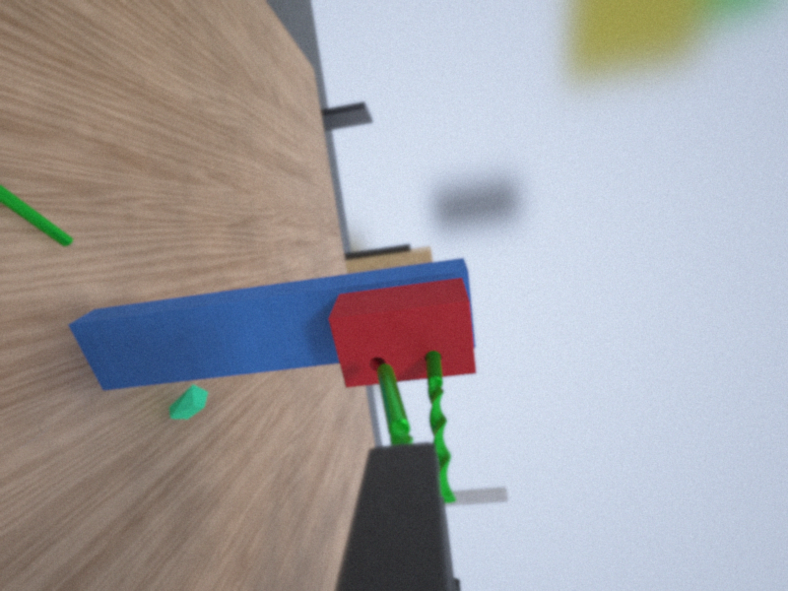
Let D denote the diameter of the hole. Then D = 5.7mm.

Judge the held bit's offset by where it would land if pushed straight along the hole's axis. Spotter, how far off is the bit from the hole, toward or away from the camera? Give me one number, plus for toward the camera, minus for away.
+9 mm
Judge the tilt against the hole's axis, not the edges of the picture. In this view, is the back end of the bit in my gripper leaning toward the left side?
No
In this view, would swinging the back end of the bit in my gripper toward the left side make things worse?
No
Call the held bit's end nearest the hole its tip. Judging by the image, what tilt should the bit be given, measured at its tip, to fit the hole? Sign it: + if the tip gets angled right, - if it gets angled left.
8°
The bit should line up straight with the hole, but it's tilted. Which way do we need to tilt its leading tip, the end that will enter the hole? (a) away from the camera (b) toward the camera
b
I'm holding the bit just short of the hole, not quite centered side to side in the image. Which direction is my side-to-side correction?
Leftward.
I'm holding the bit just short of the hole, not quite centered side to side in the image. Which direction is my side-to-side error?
Rightward.
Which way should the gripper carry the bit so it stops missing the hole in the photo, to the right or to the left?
It should carry it to the left.
